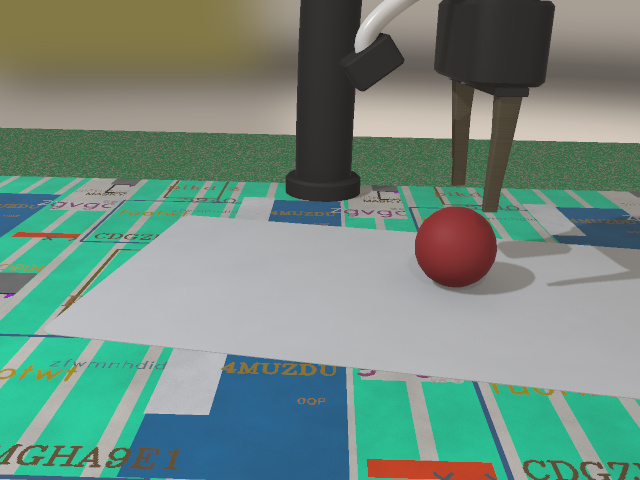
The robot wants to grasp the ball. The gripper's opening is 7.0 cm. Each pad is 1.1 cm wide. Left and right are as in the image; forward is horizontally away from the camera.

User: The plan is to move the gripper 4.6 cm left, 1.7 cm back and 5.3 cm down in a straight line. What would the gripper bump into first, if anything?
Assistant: Nothing
